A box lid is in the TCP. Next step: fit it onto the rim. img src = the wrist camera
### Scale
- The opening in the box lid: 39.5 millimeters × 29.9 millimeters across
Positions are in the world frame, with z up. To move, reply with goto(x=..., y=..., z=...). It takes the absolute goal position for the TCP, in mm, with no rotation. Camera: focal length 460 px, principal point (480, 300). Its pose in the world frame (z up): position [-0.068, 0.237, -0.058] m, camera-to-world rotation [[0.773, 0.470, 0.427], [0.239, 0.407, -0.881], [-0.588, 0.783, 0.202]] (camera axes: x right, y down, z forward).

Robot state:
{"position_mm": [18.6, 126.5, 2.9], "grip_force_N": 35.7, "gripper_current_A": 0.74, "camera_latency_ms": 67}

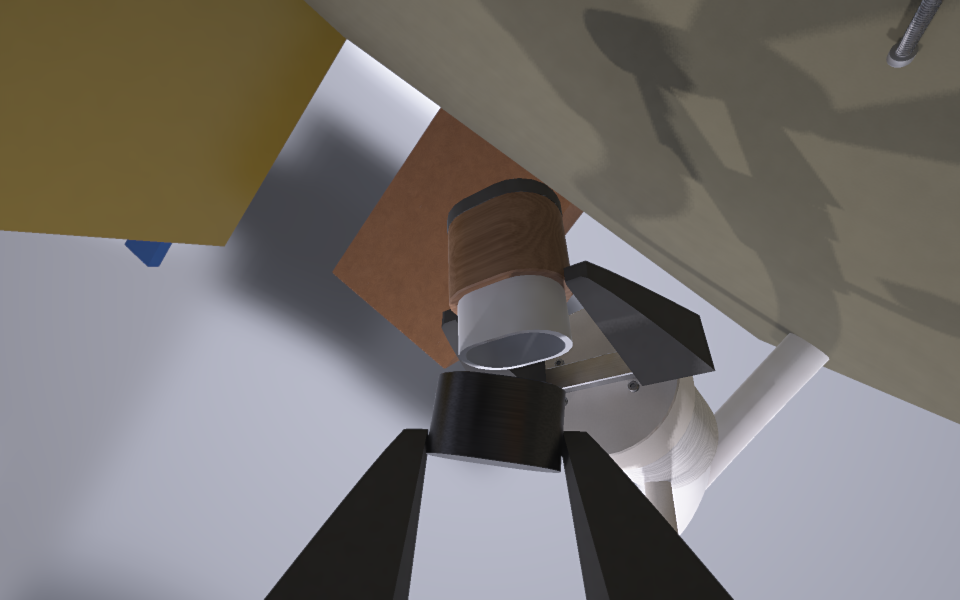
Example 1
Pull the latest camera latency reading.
67 ms
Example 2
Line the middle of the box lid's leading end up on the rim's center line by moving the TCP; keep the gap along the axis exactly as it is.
goto(x=21.1, y=129.0, z=-1.6)
